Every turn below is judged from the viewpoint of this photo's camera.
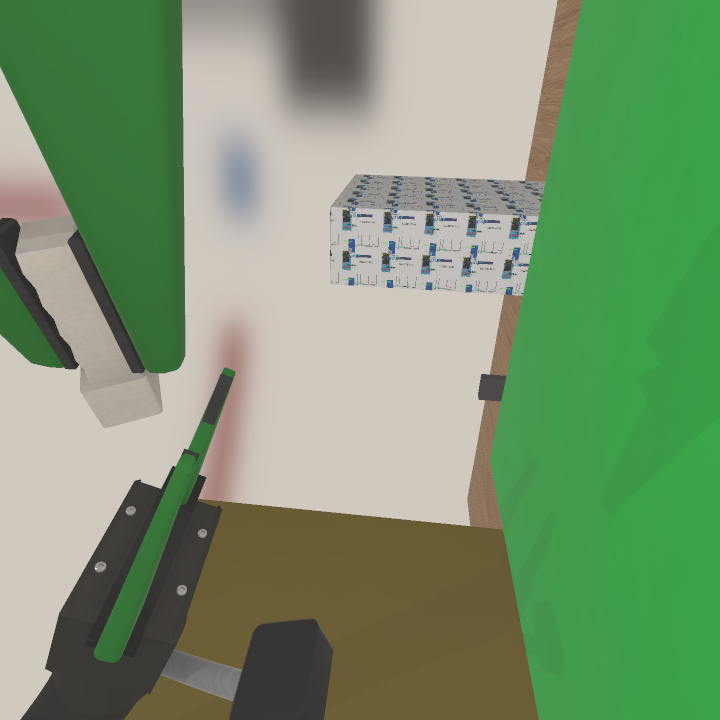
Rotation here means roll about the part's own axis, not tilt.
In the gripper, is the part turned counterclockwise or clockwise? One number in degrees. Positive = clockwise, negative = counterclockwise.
-25
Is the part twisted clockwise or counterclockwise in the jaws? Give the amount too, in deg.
25° counterclockwise
